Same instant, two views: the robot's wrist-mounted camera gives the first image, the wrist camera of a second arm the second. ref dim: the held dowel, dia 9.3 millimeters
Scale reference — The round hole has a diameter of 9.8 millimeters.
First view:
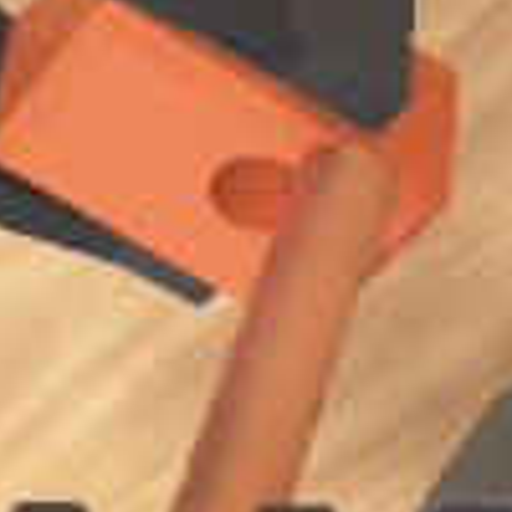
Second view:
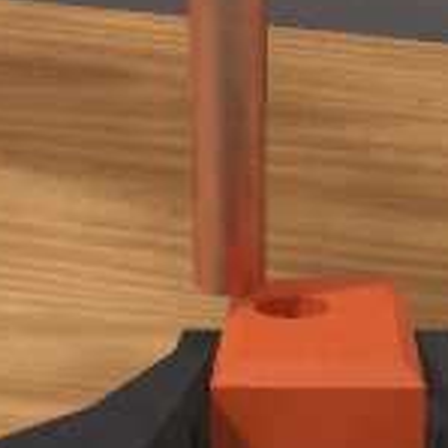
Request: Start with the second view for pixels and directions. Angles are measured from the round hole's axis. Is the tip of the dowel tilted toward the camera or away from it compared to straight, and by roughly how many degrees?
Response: Away from the camera, 9°

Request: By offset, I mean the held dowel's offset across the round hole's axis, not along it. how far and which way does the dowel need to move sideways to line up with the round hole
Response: 8 mm right

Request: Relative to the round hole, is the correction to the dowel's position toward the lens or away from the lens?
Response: Toward the lens

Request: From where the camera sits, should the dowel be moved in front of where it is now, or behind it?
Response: in front
